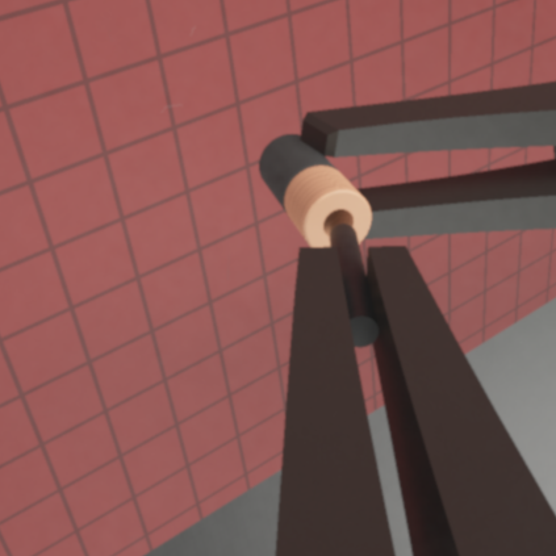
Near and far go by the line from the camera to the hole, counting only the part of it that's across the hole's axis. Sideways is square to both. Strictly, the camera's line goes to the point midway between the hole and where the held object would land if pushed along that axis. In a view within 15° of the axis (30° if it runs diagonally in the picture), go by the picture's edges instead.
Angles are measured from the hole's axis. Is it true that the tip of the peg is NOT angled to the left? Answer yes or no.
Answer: yes
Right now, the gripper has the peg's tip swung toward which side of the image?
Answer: Right
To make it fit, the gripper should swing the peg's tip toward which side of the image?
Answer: Left
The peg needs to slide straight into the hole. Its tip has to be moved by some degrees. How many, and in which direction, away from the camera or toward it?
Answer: 14 degrees, toward the camera.
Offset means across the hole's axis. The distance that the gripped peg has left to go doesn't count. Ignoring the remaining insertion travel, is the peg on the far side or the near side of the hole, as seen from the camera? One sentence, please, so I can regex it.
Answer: It is on the near side.
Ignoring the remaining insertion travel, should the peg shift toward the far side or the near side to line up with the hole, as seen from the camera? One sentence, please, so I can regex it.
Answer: It should shift toward the far side.
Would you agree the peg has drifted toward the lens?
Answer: Yes
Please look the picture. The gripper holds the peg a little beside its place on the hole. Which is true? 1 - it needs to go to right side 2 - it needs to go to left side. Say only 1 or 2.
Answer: 1
